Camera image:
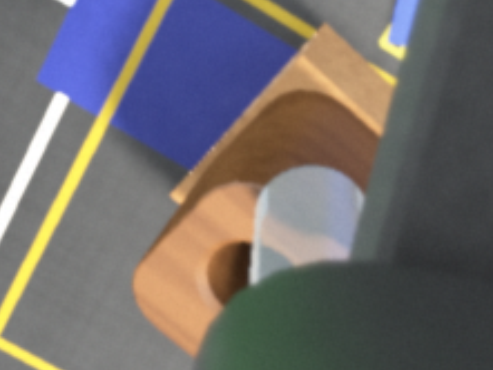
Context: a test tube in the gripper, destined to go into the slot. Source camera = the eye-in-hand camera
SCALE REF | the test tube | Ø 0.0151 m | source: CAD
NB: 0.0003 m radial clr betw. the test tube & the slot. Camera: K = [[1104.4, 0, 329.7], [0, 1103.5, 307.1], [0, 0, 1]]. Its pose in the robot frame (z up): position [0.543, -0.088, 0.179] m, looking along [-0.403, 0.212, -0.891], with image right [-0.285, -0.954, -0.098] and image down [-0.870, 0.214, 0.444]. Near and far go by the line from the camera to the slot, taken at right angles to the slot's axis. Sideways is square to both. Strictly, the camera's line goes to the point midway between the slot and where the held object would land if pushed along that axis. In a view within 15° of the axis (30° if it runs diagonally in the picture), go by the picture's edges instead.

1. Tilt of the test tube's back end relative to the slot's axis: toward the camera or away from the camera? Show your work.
Tip at (311, 214)
10 mm back along its center line: (312, 250)
If it were straight, that would be at (288, 256)
The difference has a component of 14.0 px toward the camera
At about 5.99 px/mm, that's 14.0 / 5.99 = 2.3 mm
Its back end leans asin(2.3 / 10) = 13° that way, so its tip points away from the camera
Final answer: toward
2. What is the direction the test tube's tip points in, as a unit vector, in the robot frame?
[0.13, 0.09, -0.99]
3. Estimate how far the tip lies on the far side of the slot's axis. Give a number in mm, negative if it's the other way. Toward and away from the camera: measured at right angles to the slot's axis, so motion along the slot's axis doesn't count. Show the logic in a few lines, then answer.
Tip at (311, 214), slot at (253, 289)
Gap along the axis ≈ 2.4 mm
Pushed straight in, it lands at (316, 204)
Its miss has a component of 105.1 px toward the camera
Scale that way ≈ 5.36 px/mm
Offset = 105.1 / 5.36 = 19.6 mm
Final answer: -19.6
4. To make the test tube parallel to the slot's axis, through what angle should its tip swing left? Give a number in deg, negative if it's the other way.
-13
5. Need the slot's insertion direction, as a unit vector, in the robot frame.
[0.15, -0.24, -0.96]
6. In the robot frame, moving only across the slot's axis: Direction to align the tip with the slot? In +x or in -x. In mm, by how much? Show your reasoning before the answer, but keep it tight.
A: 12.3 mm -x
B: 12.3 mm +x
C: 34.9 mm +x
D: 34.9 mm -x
Move right ≈ -2.0 mm, along [-0.69, -0.72, 0.07]
Move away from the camera ≈ 19.6 mm, along [-0.70, 0.65, -0.27]
x: -2.0 × -0.69 + 19.6 × -0.7 = -12.3 mm
Final answer: A
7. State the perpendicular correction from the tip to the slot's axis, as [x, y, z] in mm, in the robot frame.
[-12.4, 14.3, -5.5]
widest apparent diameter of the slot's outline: 106 px
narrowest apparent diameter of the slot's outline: 77 px
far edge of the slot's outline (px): (235, 322)
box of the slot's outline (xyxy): [203, 246, 303, 331]
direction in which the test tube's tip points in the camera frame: [-0.03, -0.54, 0.84]
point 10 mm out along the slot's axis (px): (229, 331)
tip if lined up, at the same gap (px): (247, 299)
